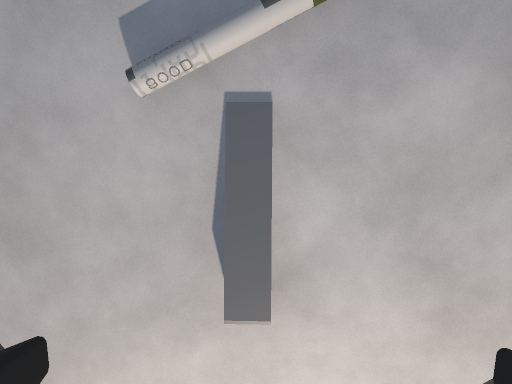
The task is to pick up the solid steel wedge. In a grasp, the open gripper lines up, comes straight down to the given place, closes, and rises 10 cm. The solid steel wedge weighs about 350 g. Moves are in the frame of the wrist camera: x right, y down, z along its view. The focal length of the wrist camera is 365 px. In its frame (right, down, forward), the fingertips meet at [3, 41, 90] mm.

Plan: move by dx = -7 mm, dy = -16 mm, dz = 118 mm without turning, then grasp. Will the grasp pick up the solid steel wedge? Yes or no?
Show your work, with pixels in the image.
Open fingertips: [153, 234] and [346, 237]
Their height above the table: 7 mm
Way in: clear.
The fingers overlap it by 12 mm from their tips.
Width at the pads: 24 mm
Once gripped, the pads press on it head-on.
Weight: about 350 g
Center of mass: [248, 237], 1 mm horizontally from the middle of where it's gripped
The pads can hold that.
Answer: Yes

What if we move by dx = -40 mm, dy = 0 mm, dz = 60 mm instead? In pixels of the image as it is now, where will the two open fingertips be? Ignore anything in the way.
[34, 289] and [300, 295]

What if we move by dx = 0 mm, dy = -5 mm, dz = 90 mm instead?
[151, 264] and [373, 268]
